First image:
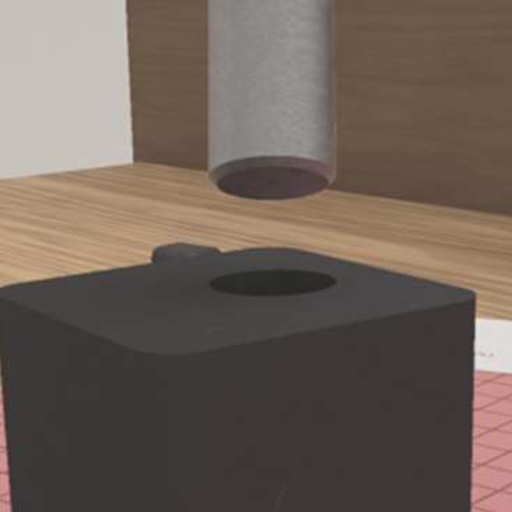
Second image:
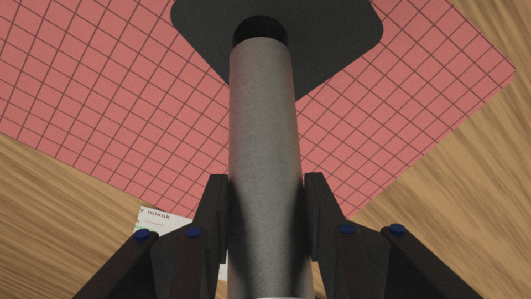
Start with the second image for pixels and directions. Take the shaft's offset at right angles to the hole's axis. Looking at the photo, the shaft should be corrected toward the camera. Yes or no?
No
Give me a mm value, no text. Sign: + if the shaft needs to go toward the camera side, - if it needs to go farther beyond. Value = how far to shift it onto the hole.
-1.2
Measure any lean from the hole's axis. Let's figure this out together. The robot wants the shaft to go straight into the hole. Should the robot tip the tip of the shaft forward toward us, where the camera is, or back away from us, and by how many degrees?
Back away from us, 26 degrees.
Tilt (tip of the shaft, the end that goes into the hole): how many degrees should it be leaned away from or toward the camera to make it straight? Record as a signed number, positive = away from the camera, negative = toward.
26°
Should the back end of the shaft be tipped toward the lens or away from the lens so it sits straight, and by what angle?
Toward the lens, 26°
